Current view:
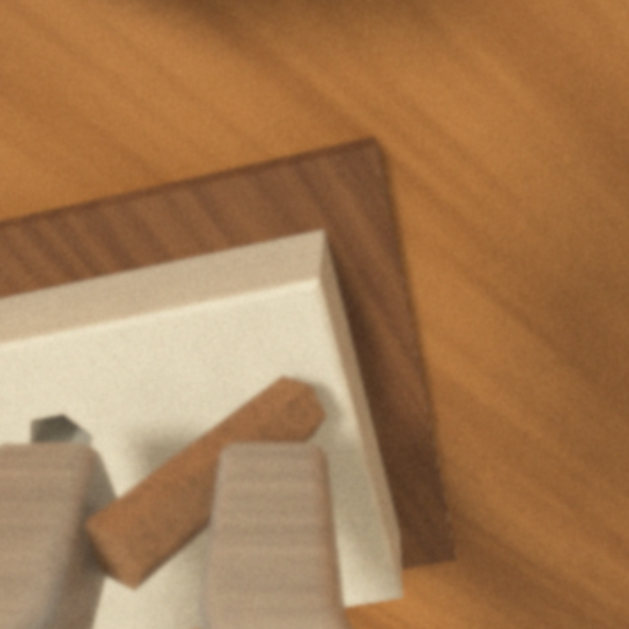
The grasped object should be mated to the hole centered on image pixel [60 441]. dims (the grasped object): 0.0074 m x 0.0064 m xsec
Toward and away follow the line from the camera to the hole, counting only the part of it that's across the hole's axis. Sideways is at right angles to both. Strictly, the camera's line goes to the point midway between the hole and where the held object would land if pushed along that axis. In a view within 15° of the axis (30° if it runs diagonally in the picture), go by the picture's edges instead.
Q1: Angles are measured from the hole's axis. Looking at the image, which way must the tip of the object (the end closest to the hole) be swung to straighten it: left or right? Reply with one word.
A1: left
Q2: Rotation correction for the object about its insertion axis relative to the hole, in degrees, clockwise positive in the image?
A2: -12
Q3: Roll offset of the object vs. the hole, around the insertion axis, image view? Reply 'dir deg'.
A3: cw 12
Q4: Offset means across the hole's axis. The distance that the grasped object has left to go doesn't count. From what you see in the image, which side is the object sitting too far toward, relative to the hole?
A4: The right
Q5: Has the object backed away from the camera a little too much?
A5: No
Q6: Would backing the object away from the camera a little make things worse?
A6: No
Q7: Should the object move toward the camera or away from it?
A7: away
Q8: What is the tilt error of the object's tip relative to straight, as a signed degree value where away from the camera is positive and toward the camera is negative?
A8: -15°
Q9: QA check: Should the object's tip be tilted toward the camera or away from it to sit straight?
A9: The tip should be tilted 15° away from the camera.
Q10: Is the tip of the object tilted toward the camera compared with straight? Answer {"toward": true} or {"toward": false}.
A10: {"toward": true}
